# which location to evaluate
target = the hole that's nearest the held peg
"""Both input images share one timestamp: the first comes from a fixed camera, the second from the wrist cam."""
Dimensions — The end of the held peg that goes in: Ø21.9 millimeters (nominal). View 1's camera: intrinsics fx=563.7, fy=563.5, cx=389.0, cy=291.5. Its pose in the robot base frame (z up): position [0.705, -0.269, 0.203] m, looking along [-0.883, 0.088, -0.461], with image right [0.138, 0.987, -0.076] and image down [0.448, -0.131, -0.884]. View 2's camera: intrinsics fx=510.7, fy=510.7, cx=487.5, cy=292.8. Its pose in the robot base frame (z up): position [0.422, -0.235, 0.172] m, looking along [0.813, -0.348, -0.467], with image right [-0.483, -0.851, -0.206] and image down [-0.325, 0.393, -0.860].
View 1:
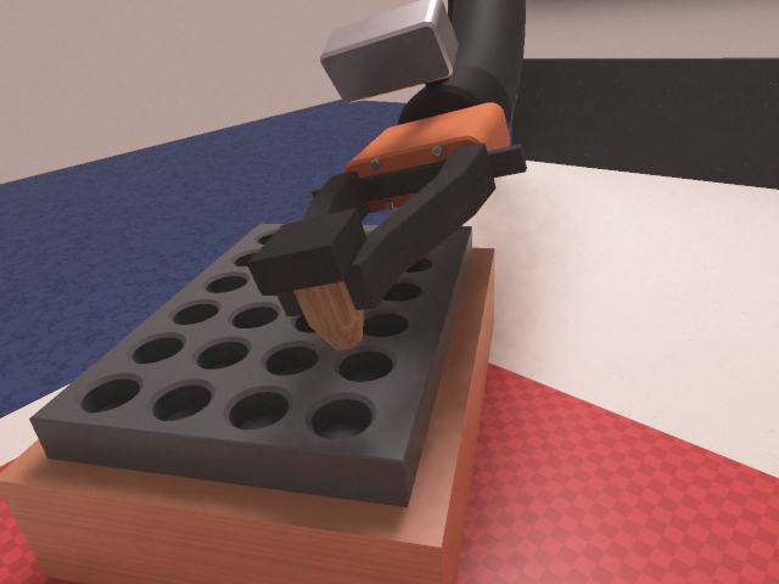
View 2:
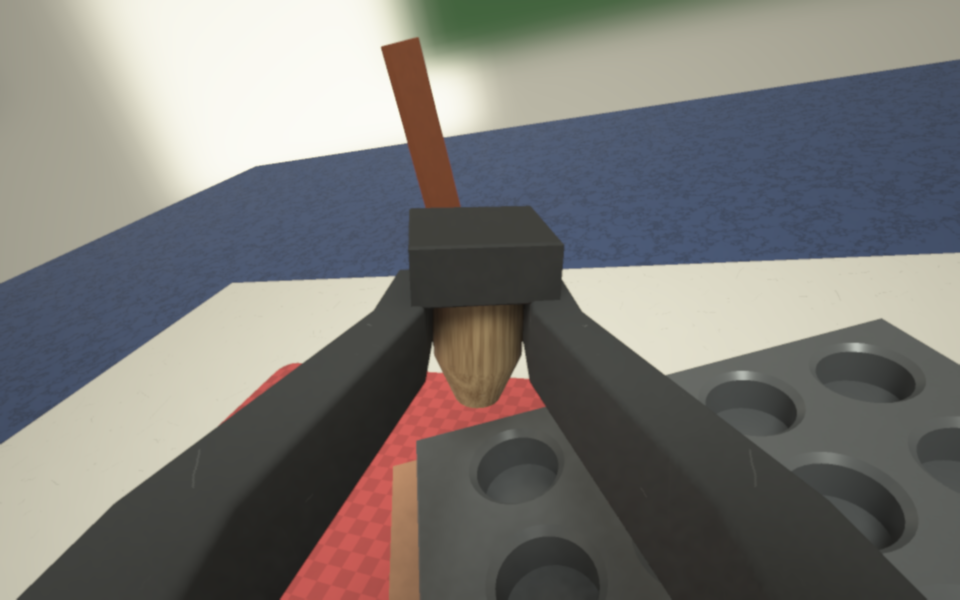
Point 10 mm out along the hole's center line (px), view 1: [338, 394]
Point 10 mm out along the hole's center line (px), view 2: [509, 438]

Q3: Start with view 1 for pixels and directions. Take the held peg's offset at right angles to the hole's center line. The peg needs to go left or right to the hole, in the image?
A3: Left

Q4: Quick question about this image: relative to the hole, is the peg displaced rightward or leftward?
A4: It's displaced rightward.
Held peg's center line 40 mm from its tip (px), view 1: [309, 248]
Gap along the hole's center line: 3.22 cm
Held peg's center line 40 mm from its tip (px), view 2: [478, 246]
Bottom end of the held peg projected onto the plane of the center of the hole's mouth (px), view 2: [501, 480]
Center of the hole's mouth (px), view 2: [515, 463]
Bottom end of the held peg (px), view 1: [348, 340]

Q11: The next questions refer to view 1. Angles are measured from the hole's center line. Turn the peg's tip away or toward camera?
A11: away

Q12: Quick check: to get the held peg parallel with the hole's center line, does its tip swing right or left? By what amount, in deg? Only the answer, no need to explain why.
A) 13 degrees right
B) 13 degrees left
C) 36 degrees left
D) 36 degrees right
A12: B

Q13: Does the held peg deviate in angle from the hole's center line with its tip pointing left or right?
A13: Right
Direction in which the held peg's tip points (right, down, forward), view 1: [0.31, 0.84, 0.44]
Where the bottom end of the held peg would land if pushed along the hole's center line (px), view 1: [356, 408]
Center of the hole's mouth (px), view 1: [341, 414]
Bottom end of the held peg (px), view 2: [477, 394]

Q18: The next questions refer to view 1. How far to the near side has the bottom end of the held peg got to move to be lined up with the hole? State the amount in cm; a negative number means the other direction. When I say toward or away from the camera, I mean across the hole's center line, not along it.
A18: 0.26

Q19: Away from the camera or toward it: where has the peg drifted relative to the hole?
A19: Away from it
